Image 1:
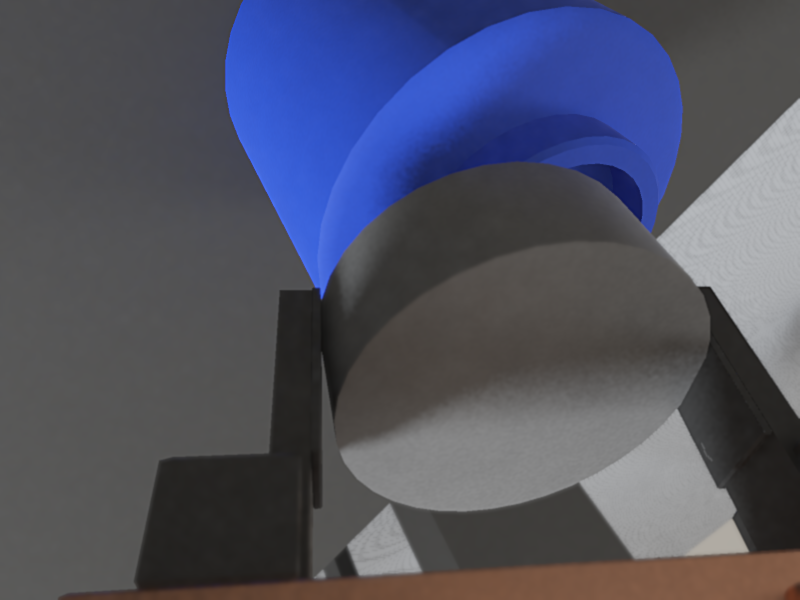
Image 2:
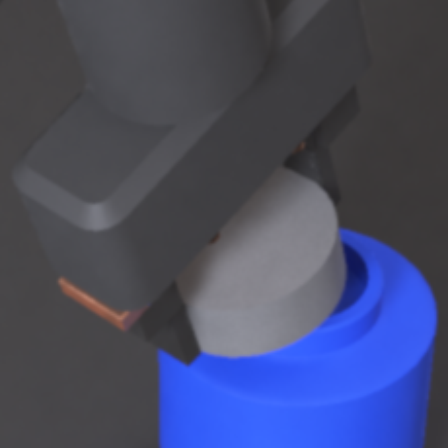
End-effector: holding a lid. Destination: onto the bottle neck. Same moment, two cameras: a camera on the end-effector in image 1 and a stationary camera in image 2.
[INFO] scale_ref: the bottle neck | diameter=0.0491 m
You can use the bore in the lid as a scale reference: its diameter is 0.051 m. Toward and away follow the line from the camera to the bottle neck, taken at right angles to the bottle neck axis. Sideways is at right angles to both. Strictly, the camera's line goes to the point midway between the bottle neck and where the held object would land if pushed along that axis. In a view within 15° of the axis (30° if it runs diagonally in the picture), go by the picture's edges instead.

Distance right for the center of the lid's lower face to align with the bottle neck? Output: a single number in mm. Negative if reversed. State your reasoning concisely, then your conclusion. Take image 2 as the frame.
Leading end at (250, 283), bottle neck at (298, 275)
Gap along the axis ≈ 8.3 mm
Pushed straight on, it lands at (249, 306)
Its miss has a component of 47.3 px left
Scale that way ≈ 3.51 px/mm
Offset = 47.3 / 3.51 = 13.5 mm
=> 13.5

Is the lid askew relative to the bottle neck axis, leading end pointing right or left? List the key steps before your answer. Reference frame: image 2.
Leading end at (250, 283)
10 mm back along its center line: (244, 259)
If it were straight, that would be at (251, 256)
The difference has a component of 6.3 px left
At about 3.61 px/mm, that's 6.3 / 3.61 = 1.7 mm
Its rear end leans asin(1.7 / 10) = 10° that way, so its leading end points right
=> Right

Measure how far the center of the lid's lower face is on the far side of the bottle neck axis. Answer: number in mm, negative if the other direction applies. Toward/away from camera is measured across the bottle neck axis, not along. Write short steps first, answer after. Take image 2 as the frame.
Image 2: leading end at (250, 283), bottle neck at (298, 275)
Image 1: leading end at (483, 310), bottle neck at (550, 261)
Let g be the gap along the axis, d the offset away from image 2's camera, and s the offset to the right in image 2
s ≈ -13.5 mm
In image 2 it looks -2.7 mm out along the axis: 0.77 g + 0.64 d + 0.01 s = -2.7
In image 1 it looks -13.2 mm across the axis (right is positive): 1.0 d - 0.06 s = -13.2
Solving: g = 8.3 mm, d = -14.0 mm
=> -14.0

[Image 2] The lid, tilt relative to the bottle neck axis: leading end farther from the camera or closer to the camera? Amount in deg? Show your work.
Leading end at (250, 283)
10 mm back along its center line: (244, 259)
If it were straight, that would be at (251, 256)
The difference has a component of 3.1 px closer to the camera
At about 2.32 px/mm, that's 3.1 / 2.32 = 1.3 mm
Its rear end leans asin(1.3 / 10) = 7° that way, so its leading end points farther from the camera
=> Farther, 7 degrees
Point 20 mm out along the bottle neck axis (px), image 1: (620, 334)
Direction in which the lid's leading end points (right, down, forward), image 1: [-0.20, -0.63, 0.75]
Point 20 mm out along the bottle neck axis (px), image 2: (301, 220)
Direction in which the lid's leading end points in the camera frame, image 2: [0.24, 0.54, 0.81]
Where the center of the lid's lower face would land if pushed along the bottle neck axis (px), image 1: (459, 279)

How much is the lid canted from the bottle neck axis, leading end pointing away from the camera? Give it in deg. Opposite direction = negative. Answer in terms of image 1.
10

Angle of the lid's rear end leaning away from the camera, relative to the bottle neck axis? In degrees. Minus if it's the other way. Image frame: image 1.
-10
